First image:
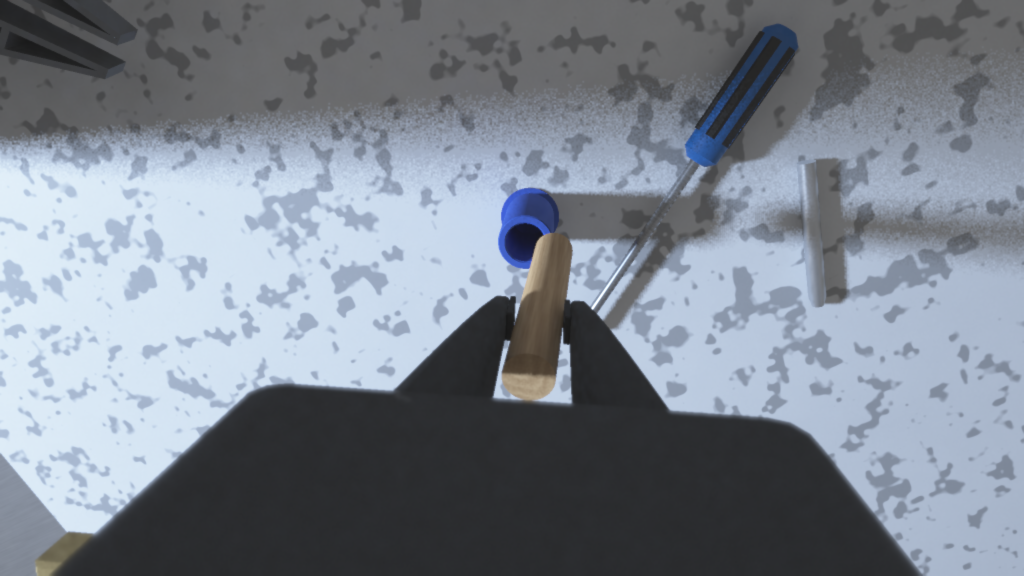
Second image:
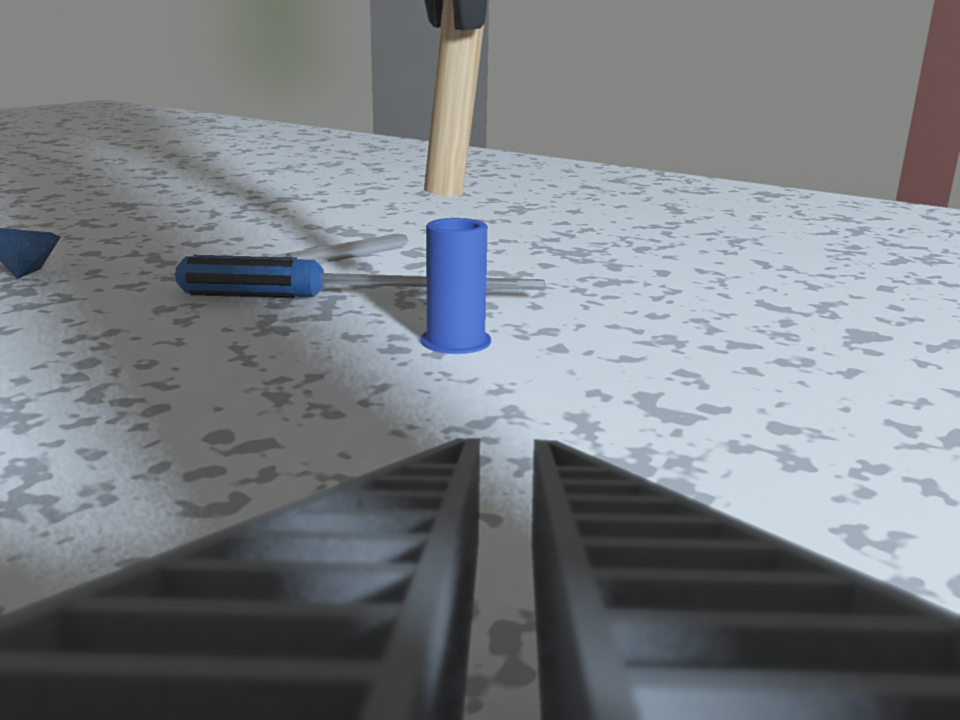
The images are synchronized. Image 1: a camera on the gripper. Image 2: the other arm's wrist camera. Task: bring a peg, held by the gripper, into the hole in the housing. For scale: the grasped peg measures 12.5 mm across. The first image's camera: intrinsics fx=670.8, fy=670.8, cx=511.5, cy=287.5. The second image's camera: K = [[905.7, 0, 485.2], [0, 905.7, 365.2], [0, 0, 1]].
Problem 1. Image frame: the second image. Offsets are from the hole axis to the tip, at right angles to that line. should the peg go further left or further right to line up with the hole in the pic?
further right

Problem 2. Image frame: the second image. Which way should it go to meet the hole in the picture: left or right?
Right

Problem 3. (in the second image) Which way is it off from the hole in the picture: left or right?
Left

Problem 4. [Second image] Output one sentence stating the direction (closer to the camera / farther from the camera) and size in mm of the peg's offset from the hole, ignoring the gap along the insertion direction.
The peg is 8.9 mm farther from the camera.

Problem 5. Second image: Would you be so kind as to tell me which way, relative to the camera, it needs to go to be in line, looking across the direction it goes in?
Toward the camera

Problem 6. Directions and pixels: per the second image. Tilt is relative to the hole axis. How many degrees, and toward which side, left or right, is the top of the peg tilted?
6.4 degrees, right

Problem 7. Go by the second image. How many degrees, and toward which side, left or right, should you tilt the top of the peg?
6.4 degrees, left
